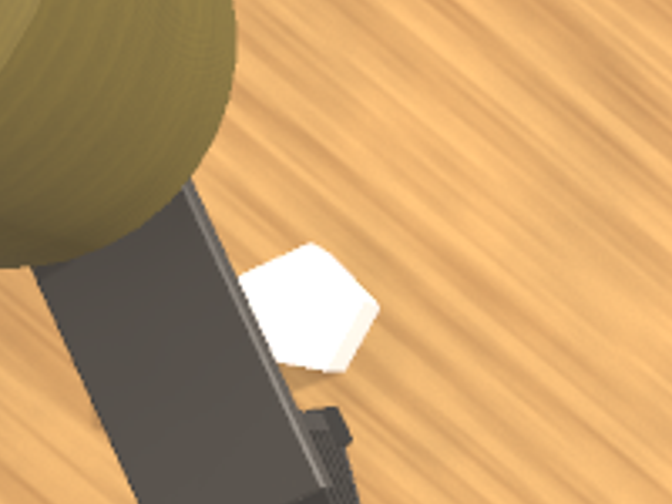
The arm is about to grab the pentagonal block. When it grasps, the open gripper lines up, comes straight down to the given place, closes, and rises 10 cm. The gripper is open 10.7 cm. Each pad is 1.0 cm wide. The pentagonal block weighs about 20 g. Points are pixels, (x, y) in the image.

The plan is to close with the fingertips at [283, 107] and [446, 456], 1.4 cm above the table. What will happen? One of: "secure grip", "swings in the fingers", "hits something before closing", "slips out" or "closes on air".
slips out
